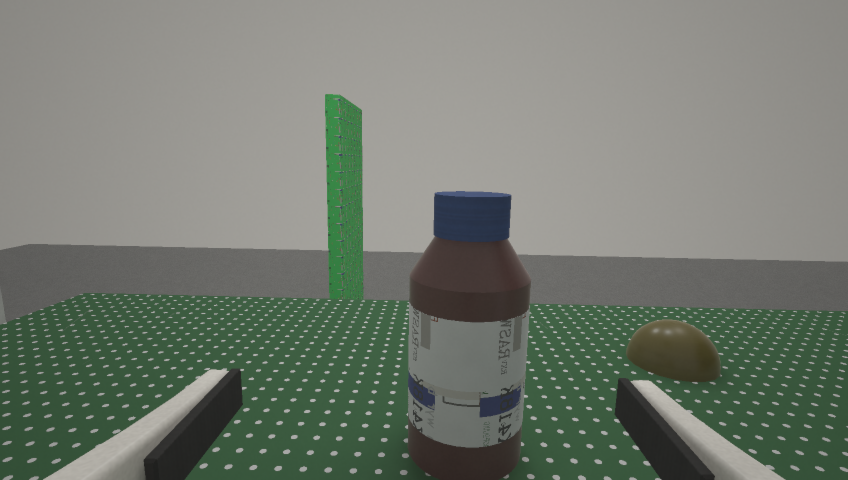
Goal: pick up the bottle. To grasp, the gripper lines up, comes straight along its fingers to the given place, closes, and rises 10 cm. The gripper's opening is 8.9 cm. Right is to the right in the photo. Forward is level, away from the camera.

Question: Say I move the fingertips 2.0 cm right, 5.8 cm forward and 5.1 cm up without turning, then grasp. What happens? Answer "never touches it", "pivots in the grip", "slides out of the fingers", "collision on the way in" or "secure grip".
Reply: never touches it
